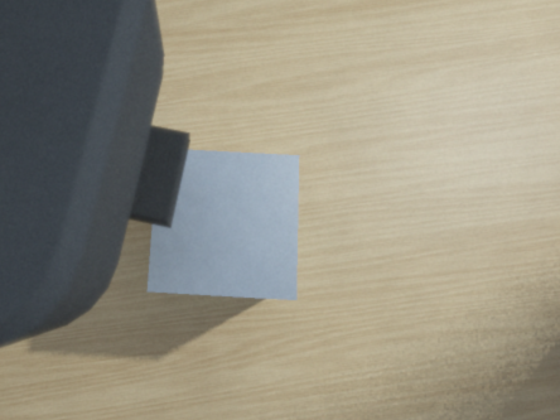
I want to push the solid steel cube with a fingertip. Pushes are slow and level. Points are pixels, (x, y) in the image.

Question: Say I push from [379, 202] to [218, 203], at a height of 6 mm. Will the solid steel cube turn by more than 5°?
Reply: Yes.
